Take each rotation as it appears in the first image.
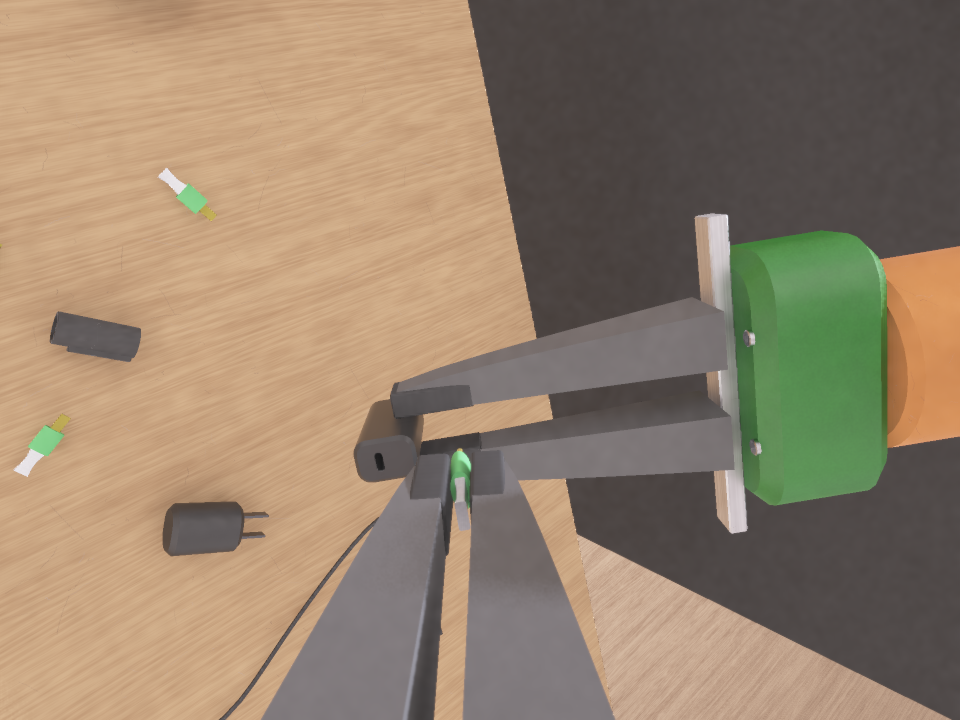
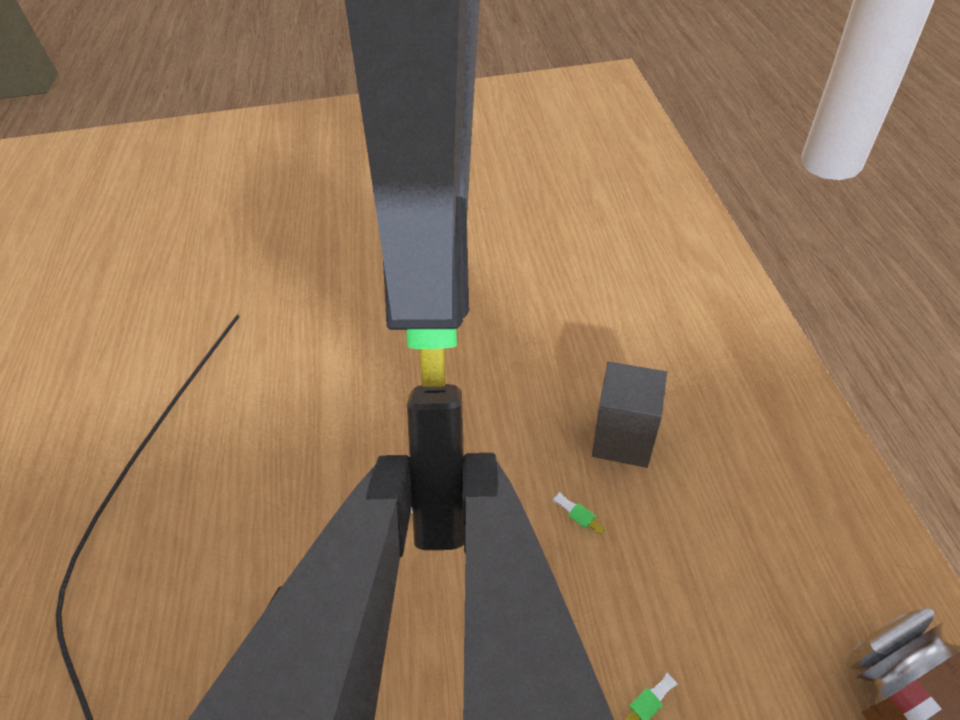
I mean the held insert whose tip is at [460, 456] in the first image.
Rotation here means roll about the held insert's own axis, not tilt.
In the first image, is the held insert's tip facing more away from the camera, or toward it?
away
